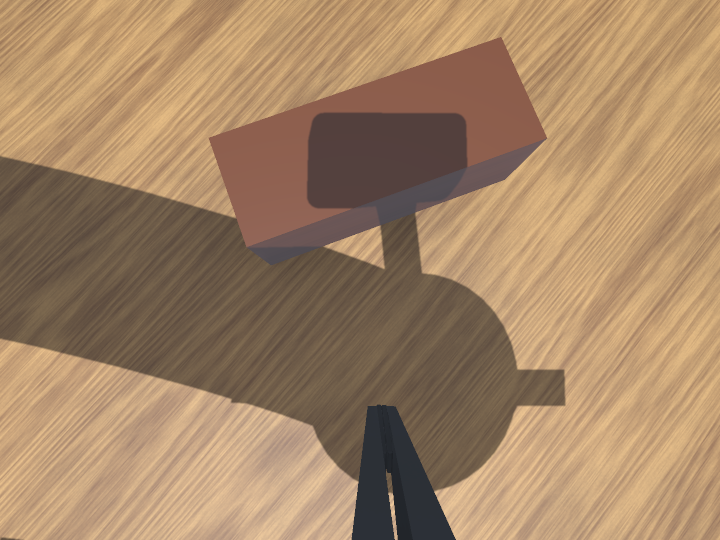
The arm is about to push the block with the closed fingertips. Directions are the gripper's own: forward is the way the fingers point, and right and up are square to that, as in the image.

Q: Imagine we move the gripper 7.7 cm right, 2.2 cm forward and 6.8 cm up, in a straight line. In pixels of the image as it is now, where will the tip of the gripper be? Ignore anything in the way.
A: [580, 224]

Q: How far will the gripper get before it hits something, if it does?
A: All the way
